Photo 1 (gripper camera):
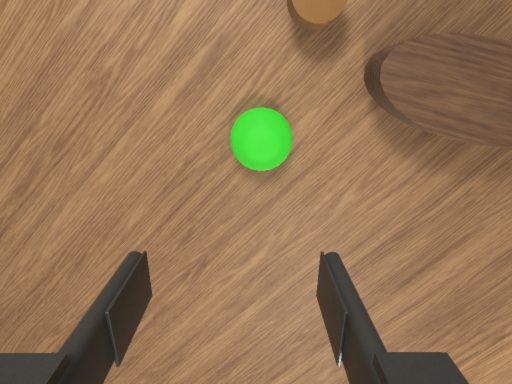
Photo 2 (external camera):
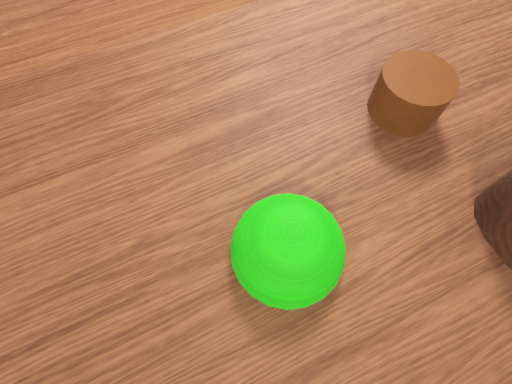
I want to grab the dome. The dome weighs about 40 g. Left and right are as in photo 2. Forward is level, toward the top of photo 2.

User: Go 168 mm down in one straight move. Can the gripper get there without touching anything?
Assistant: Yes.
